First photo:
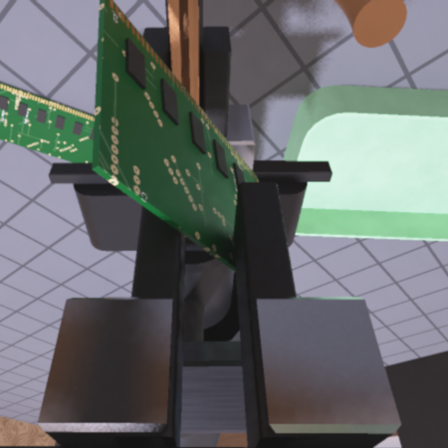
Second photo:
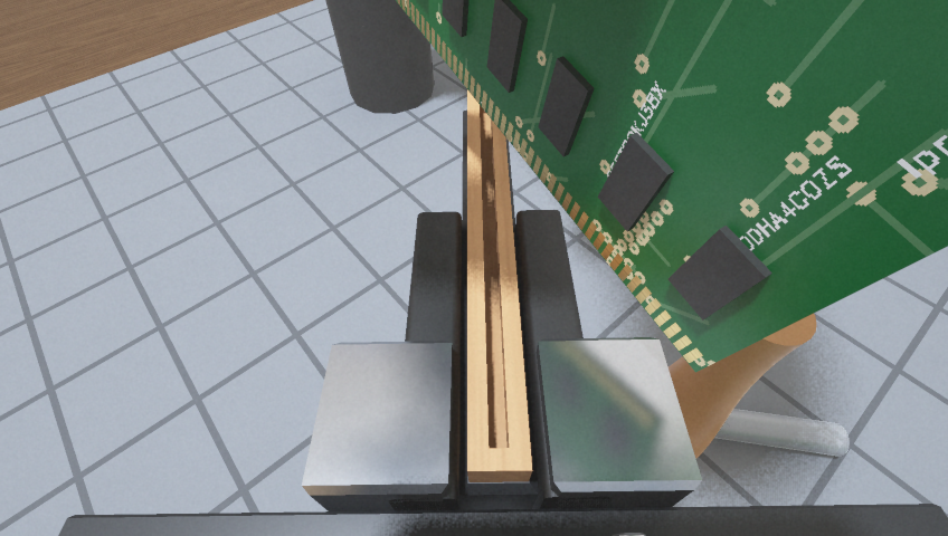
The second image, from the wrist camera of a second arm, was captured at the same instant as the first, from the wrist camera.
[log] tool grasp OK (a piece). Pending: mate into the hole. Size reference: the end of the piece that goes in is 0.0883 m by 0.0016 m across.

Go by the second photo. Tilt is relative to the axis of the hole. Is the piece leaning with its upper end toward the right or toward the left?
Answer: Its upper end is leaning toward the right.

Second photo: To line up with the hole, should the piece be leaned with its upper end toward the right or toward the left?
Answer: Its upper end should be leaned toward the left.

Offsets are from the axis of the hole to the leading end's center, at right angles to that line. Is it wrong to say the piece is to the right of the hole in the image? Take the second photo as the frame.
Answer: No

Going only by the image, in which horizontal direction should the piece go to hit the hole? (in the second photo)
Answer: Leftward

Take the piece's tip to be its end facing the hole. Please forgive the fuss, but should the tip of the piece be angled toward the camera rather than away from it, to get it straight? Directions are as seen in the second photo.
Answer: Yes

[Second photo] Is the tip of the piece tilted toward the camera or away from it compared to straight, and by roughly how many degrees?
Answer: Away from the camera, 9°

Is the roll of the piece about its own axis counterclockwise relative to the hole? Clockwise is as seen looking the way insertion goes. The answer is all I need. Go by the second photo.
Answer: Yes

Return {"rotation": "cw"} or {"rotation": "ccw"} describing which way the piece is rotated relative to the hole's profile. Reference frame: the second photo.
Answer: {"rotation": "ccw"}

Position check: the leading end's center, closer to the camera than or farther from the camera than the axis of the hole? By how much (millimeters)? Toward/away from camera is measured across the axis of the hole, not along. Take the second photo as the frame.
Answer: 0 mm

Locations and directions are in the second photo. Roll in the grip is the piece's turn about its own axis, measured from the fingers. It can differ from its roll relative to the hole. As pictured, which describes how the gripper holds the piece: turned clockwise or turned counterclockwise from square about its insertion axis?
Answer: It's held turned counterclockwise from square.

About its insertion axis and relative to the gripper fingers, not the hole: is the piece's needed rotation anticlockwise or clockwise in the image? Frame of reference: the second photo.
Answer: clockwise

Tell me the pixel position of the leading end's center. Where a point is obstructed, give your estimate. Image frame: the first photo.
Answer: x=198, y=108

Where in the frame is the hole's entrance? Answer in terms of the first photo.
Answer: x=185, y=76

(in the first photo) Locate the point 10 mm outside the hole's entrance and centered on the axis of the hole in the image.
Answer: x=185, y=92

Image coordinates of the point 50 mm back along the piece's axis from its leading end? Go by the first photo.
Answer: x=217, y=246

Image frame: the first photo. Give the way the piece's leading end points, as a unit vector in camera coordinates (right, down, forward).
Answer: [-0.09, -0.86, 0.49]

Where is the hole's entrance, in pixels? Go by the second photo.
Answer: x=489, y=219

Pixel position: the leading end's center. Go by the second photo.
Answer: x=517, y=146

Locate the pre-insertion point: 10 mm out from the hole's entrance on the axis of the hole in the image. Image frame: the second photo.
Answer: x=490, y=182

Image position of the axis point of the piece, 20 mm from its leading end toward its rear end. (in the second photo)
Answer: x=542, y=41

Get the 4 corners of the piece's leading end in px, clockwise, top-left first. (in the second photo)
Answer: x=399, y=5, x=406, y=3, x=692, y=353, x=683, y=359

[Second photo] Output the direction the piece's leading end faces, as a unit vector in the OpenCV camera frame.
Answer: [-0.08, 0.46, 0.89]

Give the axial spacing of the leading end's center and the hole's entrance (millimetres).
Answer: 19 mm

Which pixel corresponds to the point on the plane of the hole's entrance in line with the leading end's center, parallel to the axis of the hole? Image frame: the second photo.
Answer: x=512, y=221

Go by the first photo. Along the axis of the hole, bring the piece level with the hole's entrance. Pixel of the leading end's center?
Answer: x=198, y=78
